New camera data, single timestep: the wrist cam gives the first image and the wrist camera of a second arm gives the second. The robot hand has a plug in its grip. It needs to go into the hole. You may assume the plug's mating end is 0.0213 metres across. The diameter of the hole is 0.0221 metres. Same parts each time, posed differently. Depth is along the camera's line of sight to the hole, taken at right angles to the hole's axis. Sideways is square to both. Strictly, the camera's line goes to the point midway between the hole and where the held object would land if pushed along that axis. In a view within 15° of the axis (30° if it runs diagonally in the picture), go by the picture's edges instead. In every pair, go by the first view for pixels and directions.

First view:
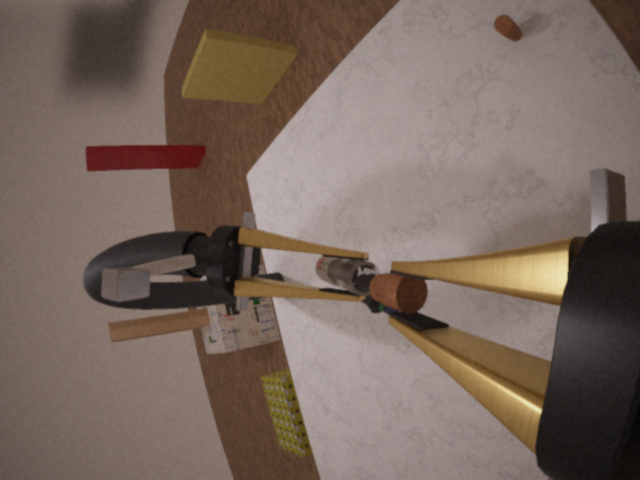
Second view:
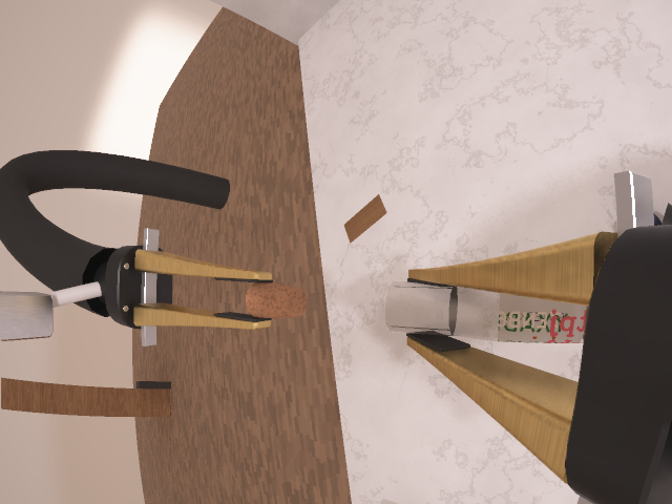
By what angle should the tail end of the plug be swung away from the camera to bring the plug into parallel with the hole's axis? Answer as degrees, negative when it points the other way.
-8
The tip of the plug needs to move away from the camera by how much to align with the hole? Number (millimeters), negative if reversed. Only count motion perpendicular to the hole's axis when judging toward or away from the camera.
10.4

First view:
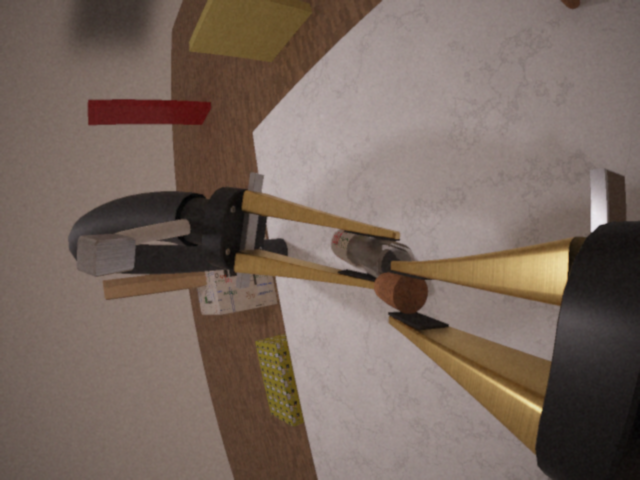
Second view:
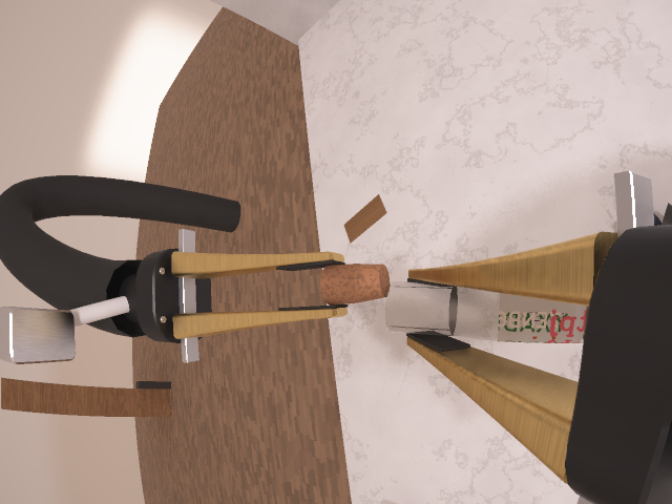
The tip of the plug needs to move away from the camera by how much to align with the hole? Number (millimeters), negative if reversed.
1.0

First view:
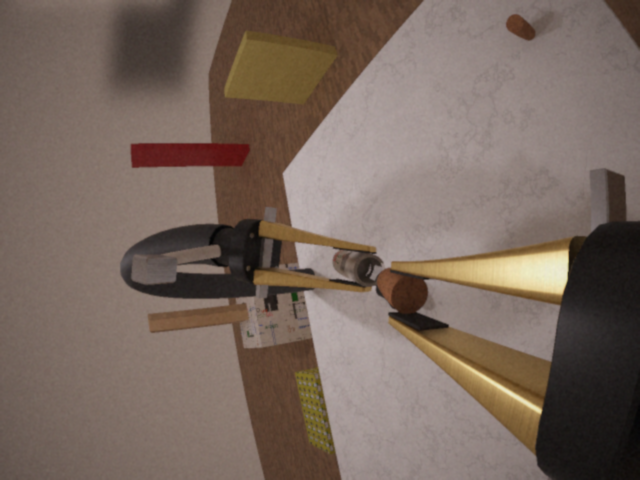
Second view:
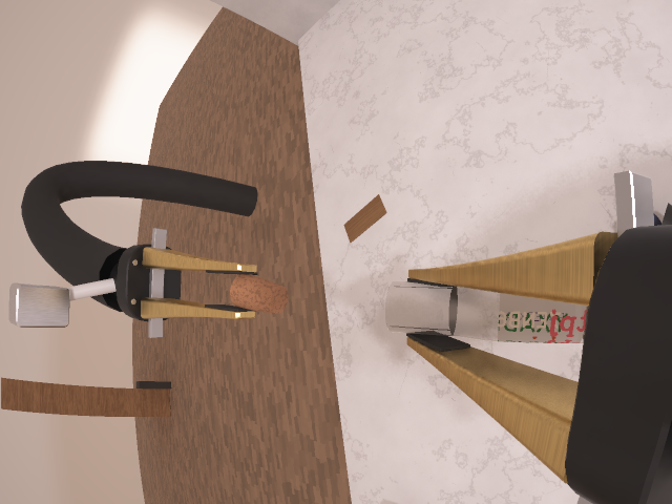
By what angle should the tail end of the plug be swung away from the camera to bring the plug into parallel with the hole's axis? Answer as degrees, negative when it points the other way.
-5
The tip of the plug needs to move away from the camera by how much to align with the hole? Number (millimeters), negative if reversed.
5.3
